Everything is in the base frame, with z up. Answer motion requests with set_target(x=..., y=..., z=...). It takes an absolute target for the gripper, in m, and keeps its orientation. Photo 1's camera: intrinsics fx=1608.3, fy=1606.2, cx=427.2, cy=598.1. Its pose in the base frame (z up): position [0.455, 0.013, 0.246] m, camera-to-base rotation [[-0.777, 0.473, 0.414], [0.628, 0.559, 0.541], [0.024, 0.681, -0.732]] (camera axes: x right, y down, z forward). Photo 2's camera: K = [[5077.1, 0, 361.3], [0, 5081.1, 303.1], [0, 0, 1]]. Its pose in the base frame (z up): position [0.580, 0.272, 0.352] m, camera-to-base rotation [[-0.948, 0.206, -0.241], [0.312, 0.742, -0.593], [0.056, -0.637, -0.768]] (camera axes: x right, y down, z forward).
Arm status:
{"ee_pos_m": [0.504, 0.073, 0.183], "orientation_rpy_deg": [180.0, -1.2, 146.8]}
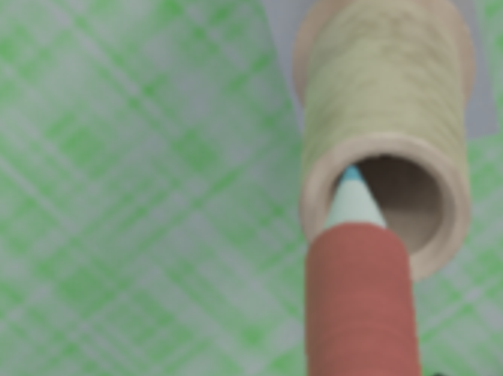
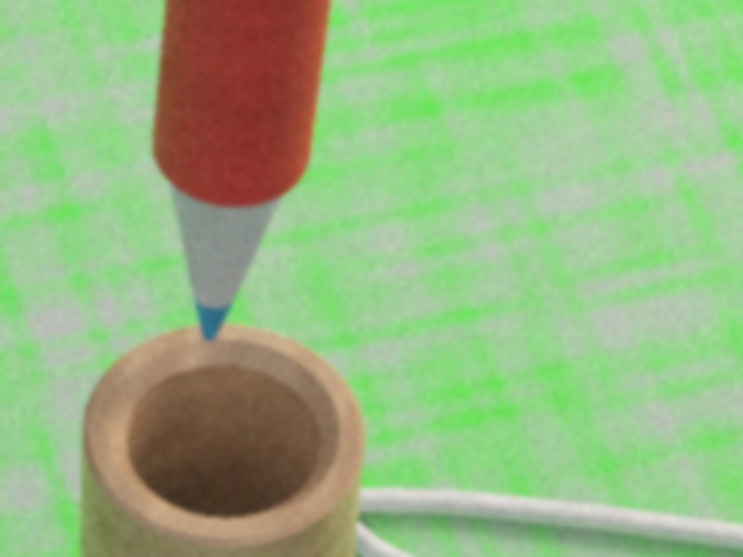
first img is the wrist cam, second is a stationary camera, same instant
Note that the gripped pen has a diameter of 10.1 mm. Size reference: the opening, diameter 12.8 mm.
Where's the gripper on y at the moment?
0.073

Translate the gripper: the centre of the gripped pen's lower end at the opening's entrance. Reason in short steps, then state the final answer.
Now at [0.504, 0.073, 0.183]
Move by [0.001, 0.007, -0.001]
x: 0.504 + 0.001 = 0.505
y: 0.073 + 0.007 = 0.080
z: 0.183 - 0.001 = 0.182
Answer: set_target(x=0.505, y=0.080, z=0.182)

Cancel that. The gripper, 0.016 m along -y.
set_target(x=0.504, y=0.057, z=0.183)
